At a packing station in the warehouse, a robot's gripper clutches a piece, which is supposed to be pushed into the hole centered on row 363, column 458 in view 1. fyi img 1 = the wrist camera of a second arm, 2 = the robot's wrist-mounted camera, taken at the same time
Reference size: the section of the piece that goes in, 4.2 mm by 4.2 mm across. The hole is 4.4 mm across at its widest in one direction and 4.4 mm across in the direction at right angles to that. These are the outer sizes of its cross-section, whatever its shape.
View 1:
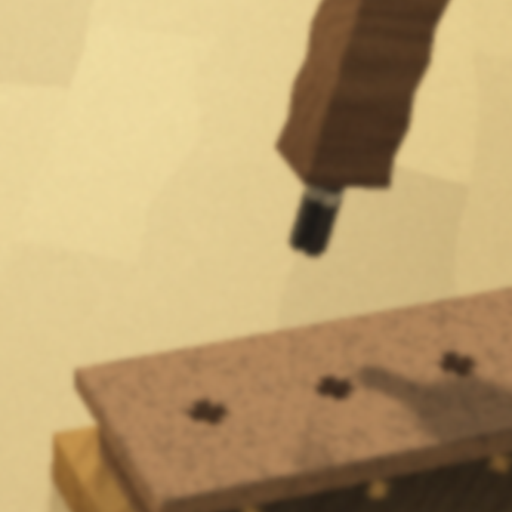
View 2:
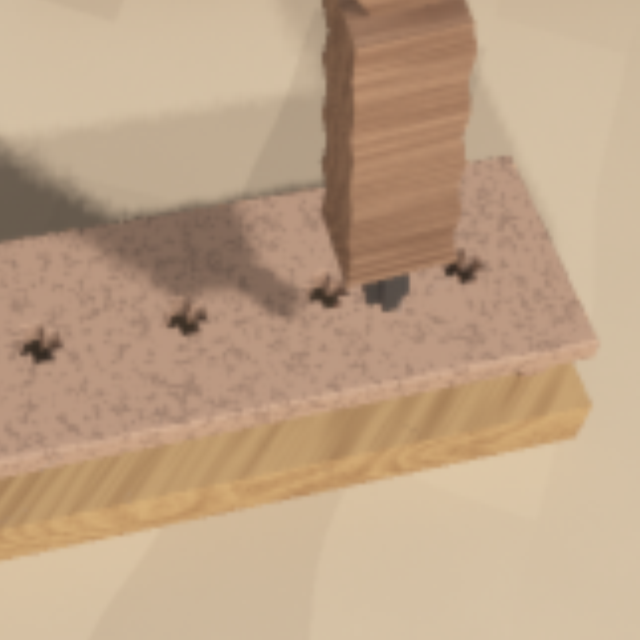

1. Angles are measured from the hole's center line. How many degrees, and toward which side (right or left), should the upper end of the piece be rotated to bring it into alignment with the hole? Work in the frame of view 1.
10° to the left
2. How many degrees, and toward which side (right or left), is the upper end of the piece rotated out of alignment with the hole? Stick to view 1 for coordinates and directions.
10° to the right
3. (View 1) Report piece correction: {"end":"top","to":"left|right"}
{"end":"top","to":"left"}
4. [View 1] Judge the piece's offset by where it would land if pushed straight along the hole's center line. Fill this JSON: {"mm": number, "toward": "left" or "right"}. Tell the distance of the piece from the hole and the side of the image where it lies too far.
{"mm": 18.7, "toward": "left"}
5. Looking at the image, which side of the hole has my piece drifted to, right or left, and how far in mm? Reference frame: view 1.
Left, 18.7 mm
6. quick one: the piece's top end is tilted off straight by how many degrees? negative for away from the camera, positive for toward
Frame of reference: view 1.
-6°
